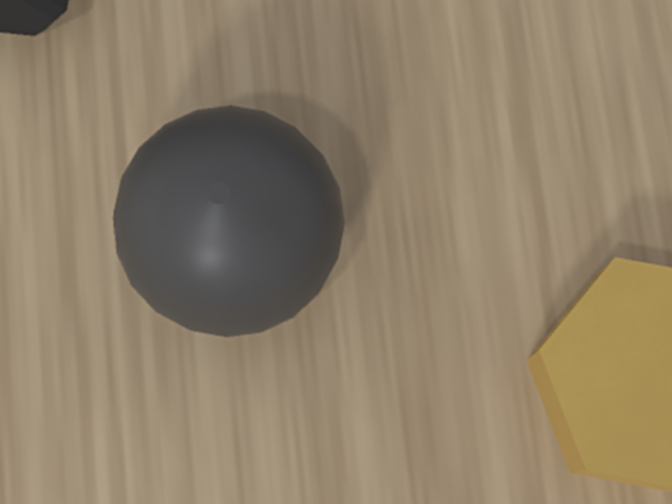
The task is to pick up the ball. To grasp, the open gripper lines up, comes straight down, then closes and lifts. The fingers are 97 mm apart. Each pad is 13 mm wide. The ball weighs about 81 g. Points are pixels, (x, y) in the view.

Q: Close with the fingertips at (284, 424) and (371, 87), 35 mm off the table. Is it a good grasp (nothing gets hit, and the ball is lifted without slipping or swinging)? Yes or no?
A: No
